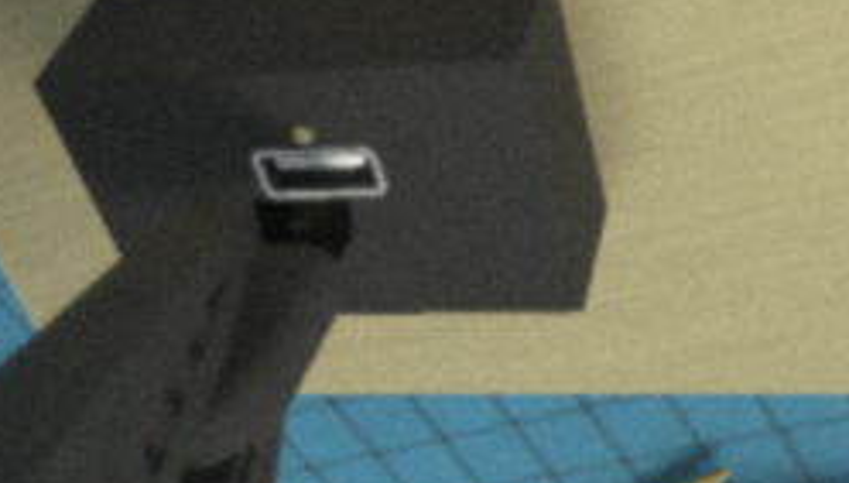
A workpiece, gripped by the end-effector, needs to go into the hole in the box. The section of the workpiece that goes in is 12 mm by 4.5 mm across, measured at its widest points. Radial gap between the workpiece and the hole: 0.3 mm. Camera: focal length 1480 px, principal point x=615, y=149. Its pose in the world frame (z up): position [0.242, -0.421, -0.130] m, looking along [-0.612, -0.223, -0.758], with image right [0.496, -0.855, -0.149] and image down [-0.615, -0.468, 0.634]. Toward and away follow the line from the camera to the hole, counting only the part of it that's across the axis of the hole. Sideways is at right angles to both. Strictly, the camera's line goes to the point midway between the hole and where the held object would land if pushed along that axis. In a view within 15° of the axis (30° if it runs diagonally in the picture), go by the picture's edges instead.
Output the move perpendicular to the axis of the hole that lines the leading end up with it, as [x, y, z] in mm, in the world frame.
[0.9, -0.2, 0.0]

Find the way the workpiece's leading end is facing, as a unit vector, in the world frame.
[-0.19, -0.09, -0.98]

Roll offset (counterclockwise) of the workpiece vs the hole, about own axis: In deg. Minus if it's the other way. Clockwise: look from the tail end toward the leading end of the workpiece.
-4

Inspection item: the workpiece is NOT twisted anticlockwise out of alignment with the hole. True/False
True

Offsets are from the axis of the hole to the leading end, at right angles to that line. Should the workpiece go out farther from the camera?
No

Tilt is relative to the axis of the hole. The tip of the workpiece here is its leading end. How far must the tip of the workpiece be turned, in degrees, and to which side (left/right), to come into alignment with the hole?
4 degrees, left

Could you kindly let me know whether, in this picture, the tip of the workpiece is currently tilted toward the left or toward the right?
The tip is tilted toward the right.

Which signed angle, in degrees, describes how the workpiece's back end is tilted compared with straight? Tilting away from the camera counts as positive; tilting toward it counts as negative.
-11°
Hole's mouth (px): x=319, y=172
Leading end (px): x=296, y=216
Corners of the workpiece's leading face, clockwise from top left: x=237, y=197, x=349, y=197, x=355, y=235, x=245, y=234
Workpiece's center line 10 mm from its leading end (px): x=264, y=267
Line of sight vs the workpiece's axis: 36°
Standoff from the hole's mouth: 6.2 mm
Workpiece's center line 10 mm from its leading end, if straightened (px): x=265, y=284
